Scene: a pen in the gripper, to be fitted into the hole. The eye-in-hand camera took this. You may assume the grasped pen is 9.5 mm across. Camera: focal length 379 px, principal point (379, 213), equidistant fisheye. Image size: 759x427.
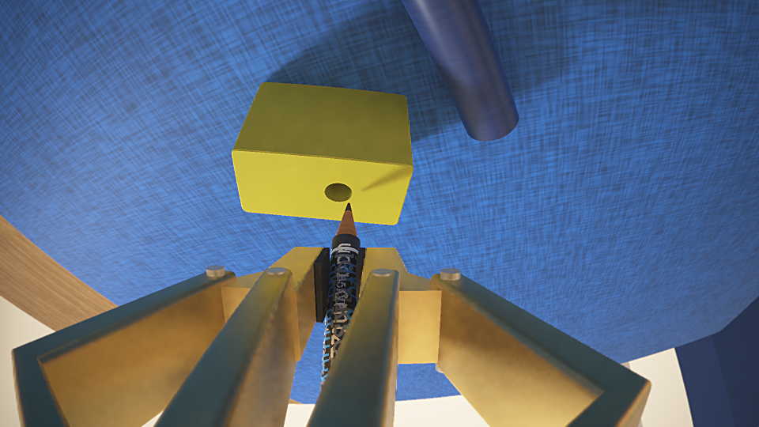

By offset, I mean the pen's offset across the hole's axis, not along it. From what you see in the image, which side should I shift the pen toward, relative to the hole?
The left

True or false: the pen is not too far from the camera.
False
